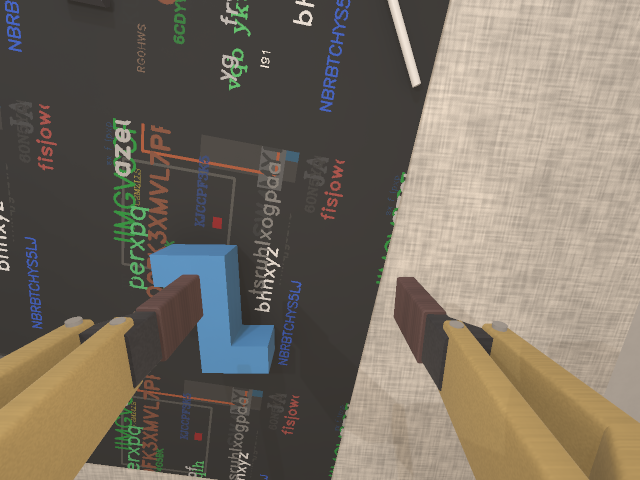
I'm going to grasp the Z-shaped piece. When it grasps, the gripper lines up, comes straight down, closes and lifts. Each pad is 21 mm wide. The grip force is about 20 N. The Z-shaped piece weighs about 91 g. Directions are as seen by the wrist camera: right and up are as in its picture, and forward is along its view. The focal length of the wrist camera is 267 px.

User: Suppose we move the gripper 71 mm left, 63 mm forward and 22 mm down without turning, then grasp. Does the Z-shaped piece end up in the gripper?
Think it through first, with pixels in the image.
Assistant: Open fingertips: [145, 307] and [280, 308]
Their height above the table: 16 mm
Way in: clear.
The fingers overlap it by 14 mm from their tips.
Width at the pads: 23 mm
Once gripped, the pads press on it head-on.
Weight: about 91 g
Center of mass: [219, 307], 1 mm horizontally from the middle of where it's gripped
The pads can hold that.
Answer: Yes

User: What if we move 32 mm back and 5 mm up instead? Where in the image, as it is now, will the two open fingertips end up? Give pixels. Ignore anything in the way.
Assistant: [168, 299] and [416, 301]

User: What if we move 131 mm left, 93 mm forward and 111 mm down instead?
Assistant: [99, 399] and [216, 400]

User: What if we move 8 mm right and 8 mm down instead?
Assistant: [217, 311] and [410, 313]

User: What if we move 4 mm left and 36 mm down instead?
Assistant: [194, 363] and [388, 364]
